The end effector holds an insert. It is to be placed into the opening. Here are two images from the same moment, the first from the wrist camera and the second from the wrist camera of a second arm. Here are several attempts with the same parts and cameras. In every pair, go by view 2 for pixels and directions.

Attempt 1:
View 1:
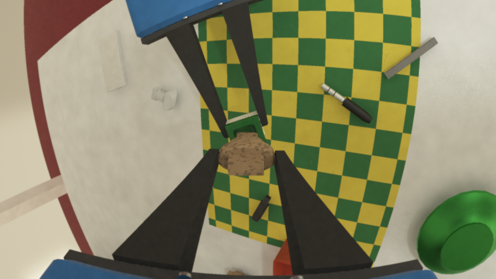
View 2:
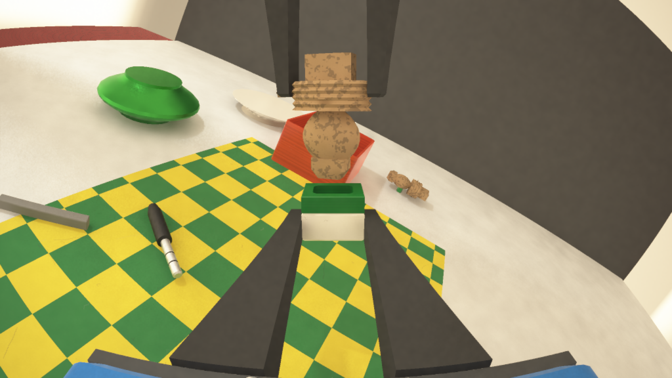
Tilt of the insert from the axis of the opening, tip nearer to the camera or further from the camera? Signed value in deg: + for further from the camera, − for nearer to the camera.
0
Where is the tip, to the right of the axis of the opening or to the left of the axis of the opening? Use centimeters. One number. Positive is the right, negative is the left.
-0.11
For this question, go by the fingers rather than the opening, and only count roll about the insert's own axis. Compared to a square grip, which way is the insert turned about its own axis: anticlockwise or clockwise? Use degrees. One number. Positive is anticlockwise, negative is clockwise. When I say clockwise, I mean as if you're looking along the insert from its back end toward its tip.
1
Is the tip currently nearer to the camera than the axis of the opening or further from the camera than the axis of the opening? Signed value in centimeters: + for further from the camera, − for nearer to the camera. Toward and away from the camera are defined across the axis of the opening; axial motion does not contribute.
0.16
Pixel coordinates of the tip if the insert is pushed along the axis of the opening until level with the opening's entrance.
(331, 188)
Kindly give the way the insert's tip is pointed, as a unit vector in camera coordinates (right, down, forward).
[0.00, 0.96, 0.28]
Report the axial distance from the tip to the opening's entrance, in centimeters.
0.62 cm

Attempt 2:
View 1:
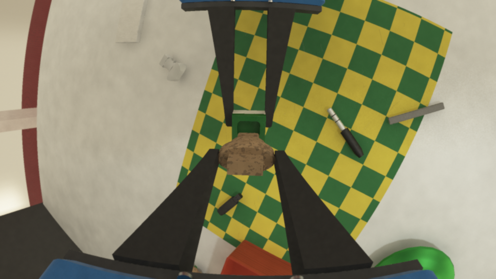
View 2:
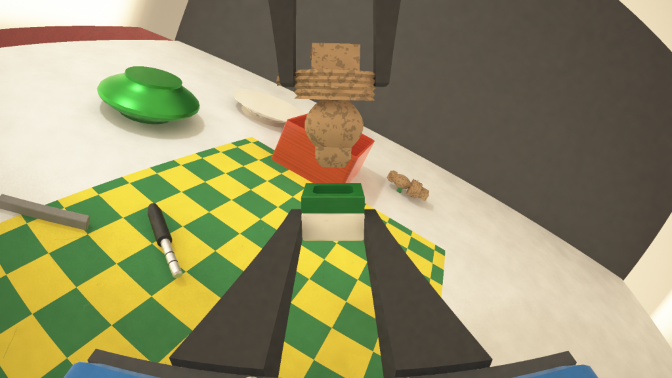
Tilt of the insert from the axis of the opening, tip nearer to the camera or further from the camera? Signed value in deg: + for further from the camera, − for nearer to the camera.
0
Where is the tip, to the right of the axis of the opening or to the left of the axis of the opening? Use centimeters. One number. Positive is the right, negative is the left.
0.00
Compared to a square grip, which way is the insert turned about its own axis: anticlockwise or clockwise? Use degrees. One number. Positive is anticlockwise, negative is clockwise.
0
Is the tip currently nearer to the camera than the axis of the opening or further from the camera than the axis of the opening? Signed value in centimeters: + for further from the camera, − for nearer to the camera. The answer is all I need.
0.49
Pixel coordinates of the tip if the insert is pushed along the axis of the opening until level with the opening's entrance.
(333, 186)
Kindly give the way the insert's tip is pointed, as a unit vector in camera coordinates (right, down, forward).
[-0.03, 0.96, 0.28]
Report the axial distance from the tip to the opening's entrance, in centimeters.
1.16 cm

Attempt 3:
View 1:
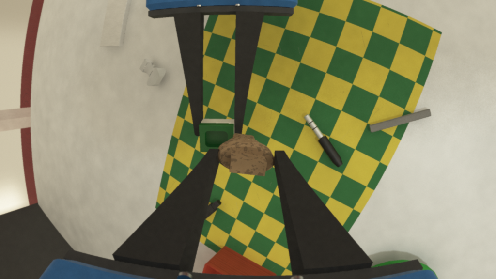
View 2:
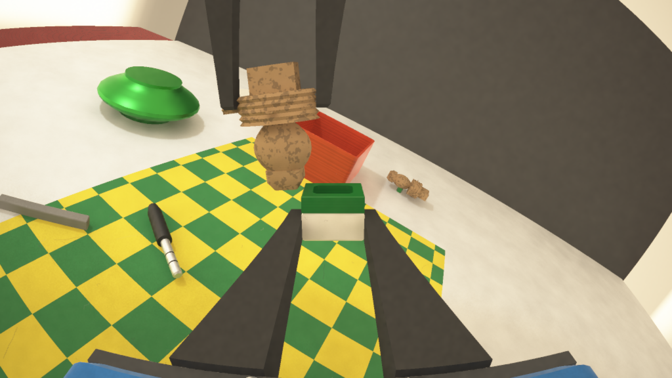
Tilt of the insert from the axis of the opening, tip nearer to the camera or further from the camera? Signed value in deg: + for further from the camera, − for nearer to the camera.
2
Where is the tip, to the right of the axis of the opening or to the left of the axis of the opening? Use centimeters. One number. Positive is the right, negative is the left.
-2.38
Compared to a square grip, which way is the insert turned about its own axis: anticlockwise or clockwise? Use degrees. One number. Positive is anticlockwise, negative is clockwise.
-8
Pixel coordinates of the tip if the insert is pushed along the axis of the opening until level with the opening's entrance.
(287, 189)
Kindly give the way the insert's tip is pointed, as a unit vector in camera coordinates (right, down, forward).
[0.09, 0.94, 0.32]
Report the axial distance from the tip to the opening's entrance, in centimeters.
0.12 cm
